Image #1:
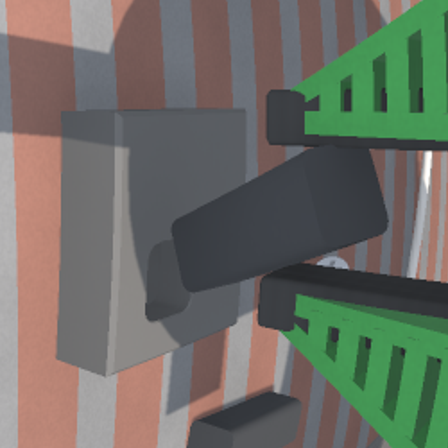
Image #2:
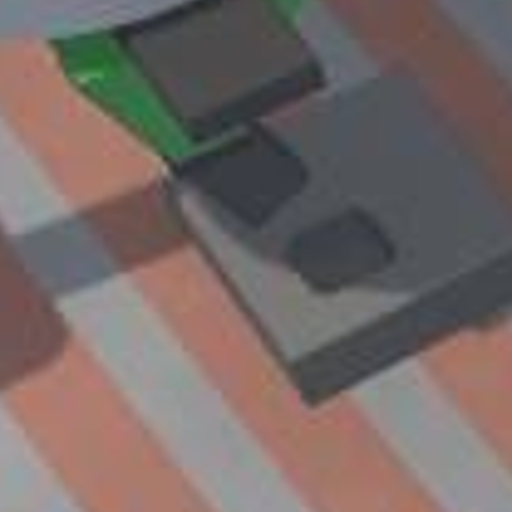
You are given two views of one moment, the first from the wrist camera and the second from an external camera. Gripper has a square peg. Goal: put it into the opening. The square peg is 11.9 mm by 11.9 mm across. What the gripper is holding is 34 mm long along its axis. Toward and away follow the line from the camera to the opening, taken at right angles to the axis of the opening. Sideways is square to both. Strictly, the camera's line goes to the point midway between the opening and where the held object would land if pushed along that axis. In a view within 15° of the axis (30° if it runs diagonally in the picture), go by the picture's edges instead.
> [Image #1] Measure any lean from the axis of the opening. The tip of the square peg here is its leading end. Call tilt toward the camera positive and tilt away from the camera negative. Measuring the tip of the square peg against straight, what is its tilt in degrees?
-29°

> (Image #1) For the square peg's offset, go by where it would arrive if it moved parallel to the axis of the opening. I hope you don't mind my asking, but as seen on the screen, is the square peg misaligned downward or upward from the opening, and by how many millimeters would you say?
Upward, 5.6 mm

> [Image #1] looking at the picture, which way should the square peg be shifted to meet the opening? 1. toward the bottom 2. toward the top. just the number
1

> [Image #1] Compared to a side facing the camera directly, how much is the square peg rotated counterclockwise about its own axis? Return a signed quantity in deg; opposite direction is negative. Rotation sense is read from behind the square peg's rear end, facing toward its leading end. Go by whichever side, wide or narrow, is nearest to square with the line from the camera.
-8

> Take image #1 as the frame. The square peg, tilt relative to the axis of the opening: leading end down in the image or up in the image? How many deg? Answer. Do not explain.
down, 15°

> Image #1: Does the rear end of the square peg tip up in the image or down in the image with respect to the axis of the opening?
up

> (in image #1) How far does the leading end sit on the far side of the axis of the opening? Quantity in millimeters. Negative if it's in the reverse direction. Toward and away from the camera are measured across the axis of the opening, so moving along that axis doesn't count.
-6.2

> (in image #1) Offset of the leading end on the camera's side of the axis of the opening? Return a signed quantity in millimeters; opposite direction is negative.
6.2

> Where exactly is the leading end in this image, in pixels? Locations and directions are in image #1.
x=208, y=250

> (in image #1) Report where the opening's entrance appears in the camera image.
x=171, y=279

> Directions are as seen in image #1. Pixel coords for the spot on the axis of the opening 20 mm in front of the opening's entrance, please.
x=271, y=298

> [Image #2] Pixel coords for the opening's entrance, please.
x=340, y=250

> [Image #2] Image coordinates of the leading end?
x=273, y=190

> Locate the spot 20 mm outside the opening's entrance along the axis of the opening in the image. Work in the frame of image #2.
x=309, y=164

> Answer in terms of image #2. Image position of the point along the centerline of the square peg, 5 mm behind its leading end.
x=248, y=169

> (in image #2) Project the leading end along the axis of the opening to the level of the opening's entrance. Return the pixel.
x=289, y=233

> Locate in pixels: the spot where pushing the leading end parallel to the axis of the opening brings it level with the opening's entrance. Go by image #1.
x=157, y=242
